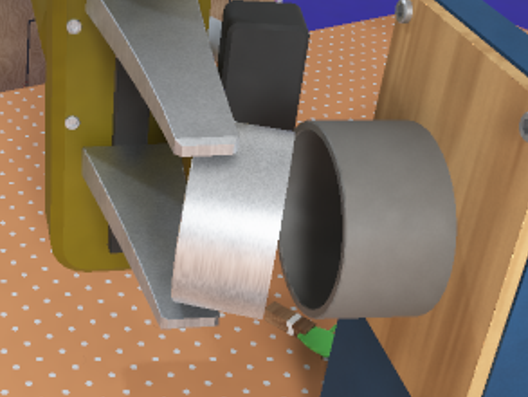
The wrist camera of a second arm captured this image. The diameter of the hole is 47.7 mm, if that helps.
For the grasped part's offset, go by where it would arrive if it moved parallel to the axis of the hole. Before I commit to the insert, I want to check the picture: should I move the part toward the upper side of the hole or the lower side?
Move it toward the upper side in the picture.

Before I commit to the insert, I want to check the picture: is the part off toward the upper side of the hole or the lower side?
It's off toward the lower side in the picture.

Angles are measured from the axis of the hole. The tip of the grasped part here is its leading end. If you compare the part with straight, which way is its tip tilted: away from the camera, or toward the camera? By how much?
Toward the camera, 18 degrees

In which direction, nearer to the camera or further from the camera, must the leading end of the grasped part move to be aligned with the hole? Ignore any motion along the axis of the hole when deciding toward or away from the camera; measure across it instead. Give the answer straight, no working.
further

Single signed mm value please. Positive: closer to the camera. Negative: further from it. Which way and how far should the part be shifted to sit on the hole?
-19.7

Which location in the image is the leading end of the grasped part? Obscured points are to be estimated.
(278, 225)

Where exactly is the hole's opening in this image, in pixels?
(306, 218)

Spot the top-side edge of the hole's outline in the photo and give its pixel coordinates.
(303, 130)

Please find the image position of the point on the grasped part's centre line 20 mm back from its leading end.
(198, 210)

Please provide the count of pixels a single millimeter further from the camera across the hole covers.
1.3

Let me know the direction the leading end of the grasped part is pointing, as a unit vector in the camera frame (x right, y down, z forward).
[0.96, 0.17, -0.21]

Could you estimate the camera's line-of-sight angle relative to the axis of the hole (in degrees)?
70 degrees

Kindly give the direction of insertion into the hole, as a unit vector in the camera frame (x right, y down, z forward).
[0.99, -0.01, 0.11]

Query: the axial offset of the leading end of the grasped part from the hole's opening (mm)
14.7 mm

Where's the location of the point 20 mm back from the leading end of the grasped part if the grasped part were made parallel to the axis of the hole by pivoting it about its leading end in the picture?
(199, 226)

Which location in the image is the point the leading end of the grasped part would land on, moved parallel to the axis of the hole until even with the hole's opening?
(335, 224)

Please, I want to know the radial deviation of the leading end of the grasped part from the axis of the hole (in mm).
19.8 mm
